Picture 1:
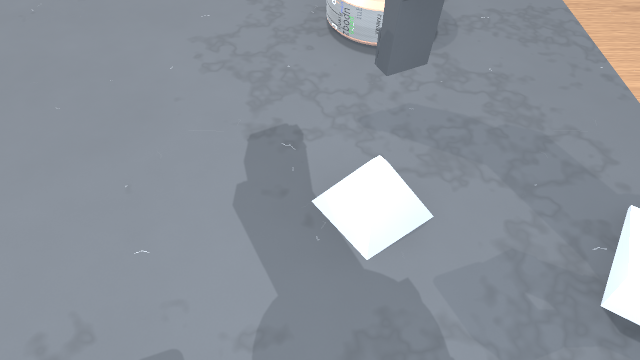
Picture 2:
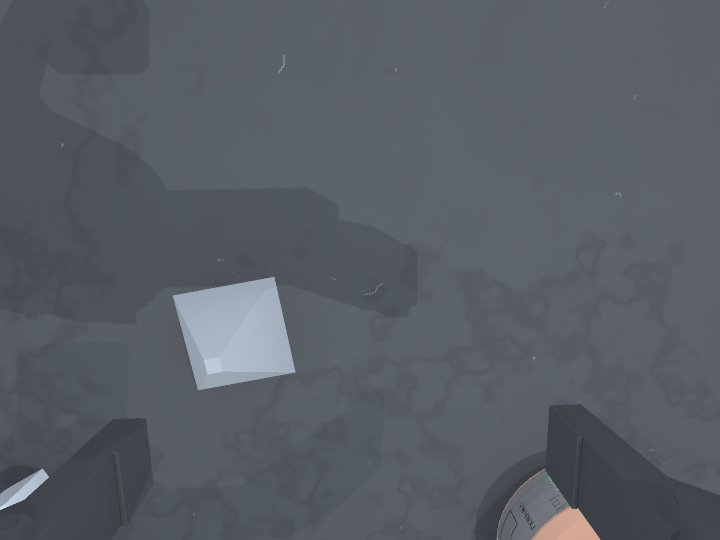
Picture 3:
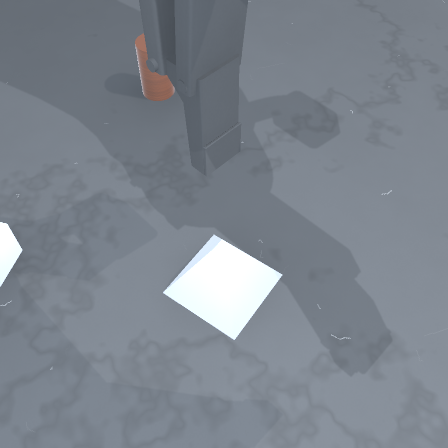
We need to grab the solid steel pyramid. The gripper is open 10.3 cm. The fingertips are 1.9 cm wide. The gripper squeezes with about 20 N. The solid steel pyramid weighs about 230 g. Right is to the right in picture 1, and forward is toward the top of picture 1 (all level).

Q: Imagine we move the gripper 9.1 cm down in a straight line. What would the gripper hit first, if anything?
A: The solid steel pyramid
